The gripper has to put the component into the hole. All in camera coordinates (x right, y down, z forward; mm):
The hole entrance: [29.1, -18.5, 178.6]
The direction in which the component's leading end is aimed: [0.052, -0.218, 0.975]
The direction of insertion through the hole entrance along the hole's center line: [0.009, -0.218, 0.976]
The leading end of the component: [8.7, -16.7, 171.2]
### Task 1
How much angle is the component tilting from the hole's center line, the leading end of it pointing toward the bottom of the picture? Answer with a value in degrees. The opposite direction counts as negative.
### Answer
0
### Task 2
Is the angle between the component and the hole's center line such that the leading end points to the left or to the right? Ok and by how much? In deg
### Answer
Right, 2°
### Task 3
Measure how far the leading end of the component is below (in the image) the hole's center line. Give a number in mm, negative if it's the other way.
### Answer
0
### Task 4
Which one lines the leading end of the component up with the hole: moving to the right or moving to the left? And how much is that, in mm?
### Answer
Right, 20 mm
